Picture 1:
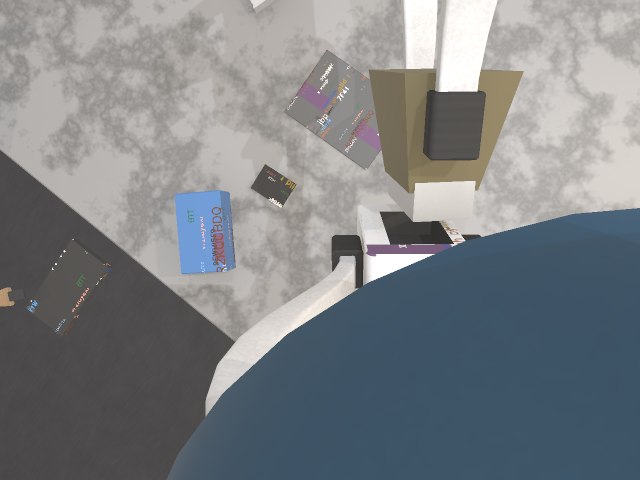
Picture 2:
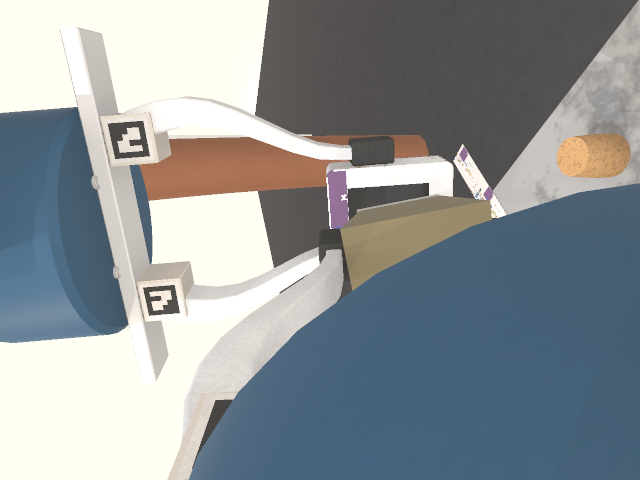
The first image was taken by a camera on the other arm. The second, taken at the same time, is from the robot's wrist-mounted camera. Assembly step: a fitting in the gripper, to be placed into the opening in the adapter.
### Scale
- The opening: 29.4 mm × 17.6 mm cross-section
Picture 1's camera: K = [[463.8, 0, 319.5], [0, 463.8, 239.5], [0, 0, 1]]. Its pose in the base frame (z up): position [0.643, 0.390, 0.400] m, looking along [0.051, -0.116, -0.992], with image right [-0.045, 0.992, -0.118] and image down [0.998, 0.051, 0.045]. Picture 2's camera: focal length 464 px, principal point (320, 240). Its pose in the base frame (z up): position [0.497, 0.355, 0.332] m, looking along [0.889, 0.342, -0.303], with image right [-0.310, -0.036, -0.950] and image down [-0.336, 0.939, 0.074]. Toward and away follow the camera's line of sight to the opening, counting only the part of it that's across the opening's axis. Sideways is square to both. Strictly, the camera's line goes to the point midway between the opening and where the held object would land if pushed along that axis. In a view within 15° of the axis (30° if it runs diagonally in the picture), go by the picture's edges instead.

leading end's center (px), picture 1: (425, 206)
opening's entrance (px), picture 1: (413, 226)
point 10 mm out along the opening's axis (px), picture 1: (415, 194)
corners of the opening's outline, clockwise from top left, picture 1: (379, 211), (432, 211), (454, 244), (390, 244)
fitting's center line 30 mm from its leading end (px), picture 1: (433, 105)
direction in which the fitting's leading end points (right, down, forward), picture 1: [0.01, 0.93, 0.36]
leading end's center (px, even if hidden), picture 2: (399, 223)
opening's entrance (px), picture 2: (388, 209)
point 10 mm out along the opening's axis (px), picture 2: (392, 216)
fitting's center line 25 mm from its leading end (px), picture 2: (412, 247)
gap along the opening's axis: 5.2 mm
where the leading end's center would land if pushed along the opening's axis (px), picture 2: (397, 219)
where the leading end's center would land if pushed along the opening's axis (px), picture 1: (424, 222)

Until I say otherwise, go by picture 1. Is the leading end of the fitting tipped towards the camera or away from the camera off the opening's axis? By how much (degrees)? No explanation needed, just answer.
0.0 degrees

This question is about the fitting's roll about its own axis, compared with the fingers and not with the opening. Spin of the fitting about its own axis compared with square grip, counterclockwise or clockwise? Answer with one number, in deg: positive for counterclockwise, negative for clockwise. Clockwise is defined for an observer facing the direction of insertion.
7.4

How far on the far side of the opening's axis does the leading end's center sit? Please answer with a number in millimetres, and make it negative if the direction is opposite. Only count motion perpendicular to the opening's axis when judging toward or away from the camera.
4.1

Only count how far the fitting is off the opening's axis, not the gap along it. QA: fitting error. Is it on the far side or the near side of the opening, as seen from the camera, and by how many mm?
Far side, 4.1 mm

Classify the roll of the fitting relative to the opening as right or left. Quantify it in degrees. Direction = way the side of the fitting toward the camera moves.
right, 7.4 degrees

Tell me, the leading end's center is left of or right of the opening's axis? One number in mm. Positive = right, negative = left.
3.3

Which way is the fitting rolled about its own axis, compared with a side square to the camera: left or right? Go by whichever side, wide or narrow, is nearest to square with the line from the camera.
right

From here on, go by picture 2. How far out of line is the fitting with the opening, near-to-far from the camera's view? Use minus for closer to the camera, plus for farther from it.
+5.1 mm

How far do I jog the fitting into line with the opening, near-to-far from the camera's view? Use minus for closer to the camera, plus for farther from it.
-5.1 mm
